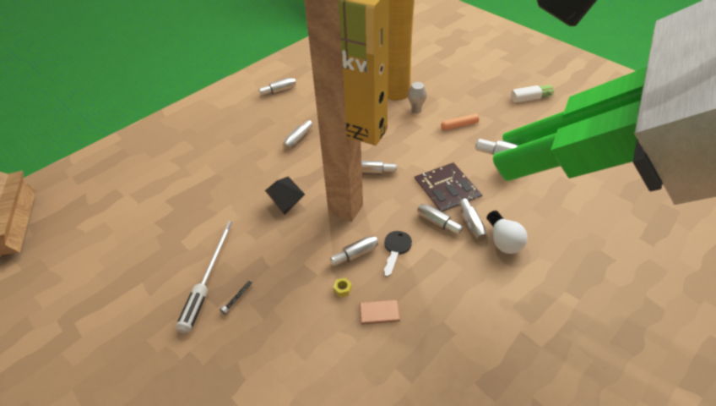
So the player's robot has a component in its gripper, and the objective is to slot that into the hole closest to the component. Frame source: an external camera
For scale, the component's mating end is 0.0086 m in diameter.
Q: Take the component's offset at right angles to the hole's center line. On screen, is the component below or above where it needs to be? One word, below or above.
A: above
